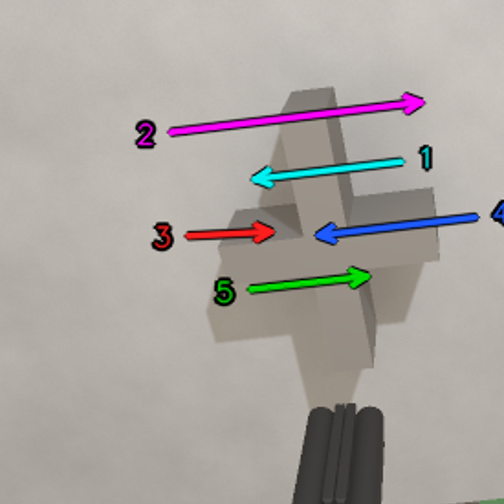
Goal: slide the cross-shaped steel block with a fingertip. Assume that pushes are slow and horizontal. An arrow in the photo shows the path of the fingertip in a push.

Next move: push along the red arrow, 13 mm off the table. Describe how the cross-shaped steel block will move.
It slides along with almost no turn.
